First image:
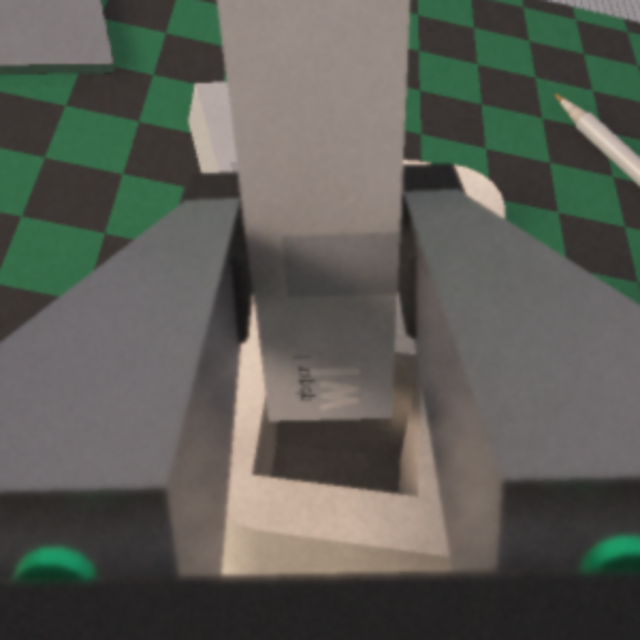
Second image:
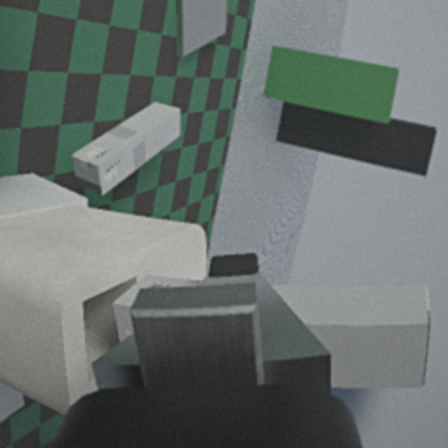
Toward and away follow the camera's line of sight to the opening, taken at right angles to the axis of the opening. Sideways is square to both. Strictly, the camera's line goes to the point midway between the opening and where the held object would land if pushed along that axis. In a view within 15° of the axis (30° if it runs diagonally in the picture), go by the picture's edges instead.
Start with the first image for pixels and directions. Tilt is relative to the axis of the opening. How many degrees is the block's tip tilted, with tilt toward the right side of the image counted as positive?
4°
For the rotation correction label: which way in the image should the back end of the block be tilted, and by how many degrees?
Right, 4°
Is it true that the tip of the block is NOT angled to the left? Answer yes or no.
yes
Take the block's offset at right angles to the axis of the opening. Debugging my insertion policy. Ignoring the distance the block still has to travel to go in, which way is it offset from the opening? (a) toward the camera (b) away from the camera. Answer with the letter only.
b
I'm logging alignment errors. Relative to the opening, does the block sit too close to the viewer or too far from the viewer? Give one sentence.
It sits too far from the viewer.
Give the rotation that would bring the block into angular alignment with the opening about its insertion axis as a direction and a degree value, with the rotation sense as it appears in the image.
clockwise 8 deg
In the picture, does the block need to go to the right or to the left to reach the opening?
It needs to go to the right.
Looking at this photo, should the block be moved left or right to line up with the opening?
It should be moved right.
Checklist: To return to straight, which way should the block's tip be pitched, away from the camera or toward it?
The tip should be pitched 4° away from the camera.
